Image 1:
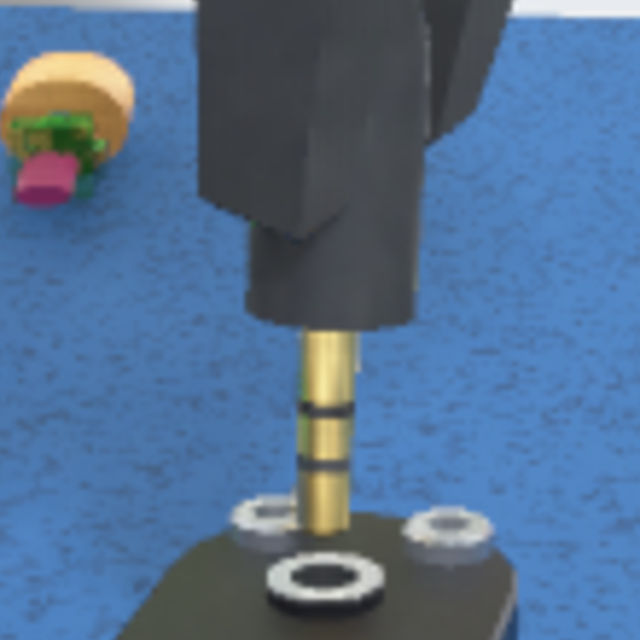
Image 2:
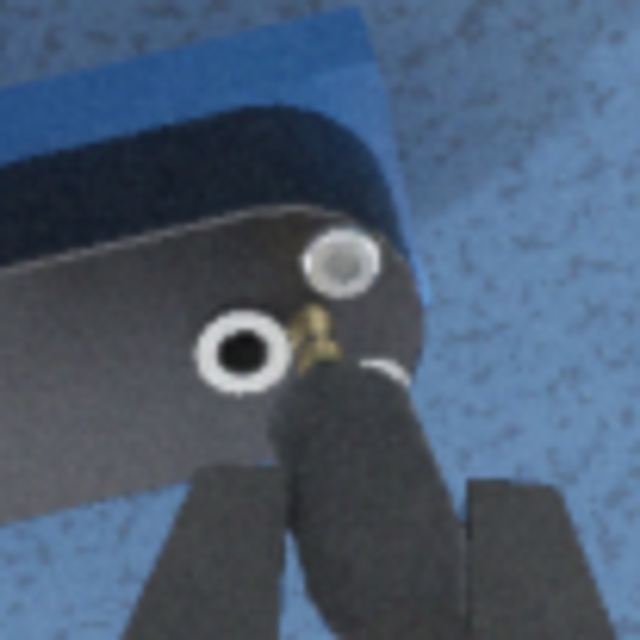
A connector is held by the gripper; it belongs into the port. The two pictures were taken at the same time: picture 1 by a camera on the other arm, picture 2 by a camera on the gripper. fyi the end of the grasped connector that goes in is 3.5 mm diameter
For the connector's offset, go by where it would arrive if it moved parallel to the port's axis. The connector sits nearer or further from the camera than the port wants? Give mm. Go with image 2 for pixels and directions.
Nearer, 2 mm.
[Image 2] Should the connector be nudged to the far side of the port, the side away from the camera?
Yes
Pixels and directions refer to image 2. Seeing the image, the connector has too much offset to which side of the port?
The right
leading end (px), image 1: x=321, y=530
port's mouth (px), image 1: x=324, y=576
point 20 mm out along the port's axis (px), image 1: x=320, y=255
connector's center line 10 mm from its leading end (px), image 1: x=327, y=376
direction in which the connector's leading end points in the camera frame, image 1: [-0.04, 0.93, 0.37]
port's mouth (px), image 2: x=243, y=353
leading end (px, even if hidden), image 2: x=308, y=324
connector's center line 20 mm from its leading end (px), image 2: x=358, y=476
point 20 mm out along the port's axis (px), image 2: x=256, y=505
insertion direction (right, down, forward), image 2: [-0.11, -0.43, 0.90]
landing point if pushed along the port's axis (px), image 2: x=308, y=319
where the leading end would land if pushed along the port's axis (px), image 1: x=321, y=541
